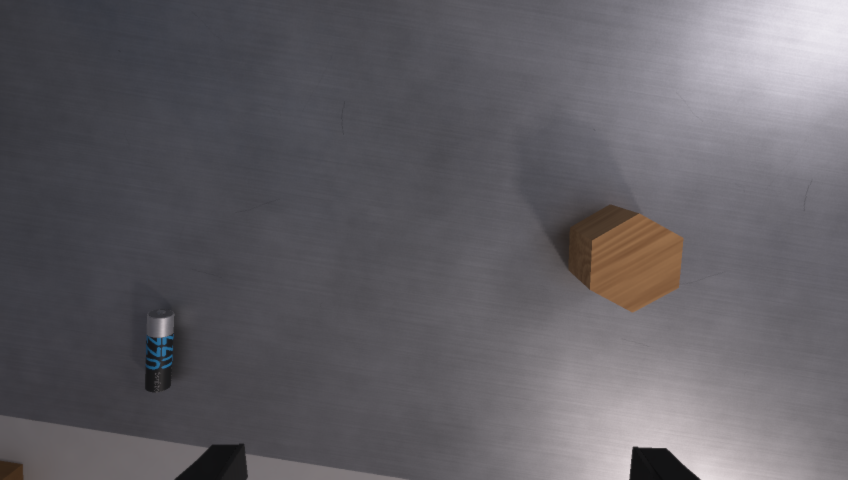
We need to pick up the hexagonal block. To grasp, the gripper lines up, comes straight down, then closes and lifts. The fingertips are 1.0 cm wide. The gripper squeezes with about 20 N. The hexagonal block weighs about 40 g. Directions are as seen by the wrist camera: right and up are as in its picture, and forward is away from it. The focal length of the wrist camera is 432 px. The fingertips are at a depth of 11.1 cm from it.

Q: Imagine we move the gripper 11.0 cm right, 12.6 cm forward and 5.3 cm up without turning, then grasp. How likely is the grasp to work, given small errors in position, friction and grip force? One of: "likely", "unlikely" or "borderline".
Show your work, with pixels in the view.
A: Open fingertips: [539, 247] and [720, 246]
Their height above the table: 1.9 cm
Way in: clear.
The fingers overlap it by 1.8 cm from their tips.
Width at the pads: 4.4 cm
Once gripped, the pads press on it head-on.
Weight: about 40 g
Center of mass: [620, 255], 0.5 cm horizontally from the middle of where it's gripped
The pads can hold that.
Answer: likely

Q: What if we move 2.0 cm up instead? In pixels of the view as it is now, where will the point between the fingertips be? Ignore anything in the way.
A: [436, 383]

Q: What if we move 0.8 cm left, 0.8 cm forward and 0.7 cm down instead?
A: [405, 473]

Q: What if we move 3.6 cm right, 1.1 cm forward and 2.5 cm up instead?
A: [561, 352]

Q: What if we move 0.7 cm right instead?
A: [465, 460]

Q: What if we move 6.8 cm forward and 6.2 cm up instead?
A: [431, 226]

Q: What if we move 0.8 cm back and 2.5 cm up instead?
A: [437, 372]
